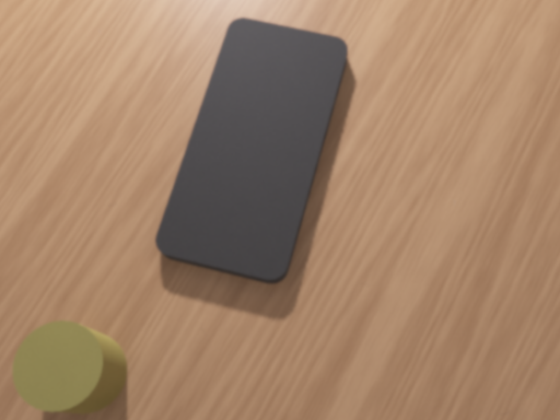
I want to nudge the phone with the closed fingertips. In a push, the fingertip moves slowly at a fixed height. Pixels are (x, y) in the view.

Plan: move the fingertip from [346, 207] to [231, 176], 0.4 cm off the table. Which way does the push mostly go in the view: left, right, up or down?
left

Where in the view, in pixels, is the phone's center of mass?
[256, 144]

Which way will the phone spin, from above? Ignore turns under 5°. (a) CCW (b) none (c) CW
c
